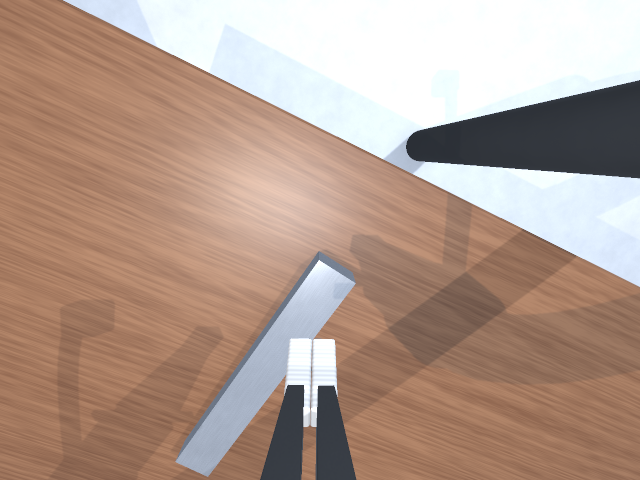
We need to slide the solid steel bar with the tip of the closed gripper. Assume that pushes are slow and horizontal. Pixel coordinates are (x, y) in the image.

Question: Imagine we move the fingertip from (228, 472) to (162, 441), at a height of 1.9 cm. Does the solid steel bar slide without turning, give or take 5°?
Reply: No.
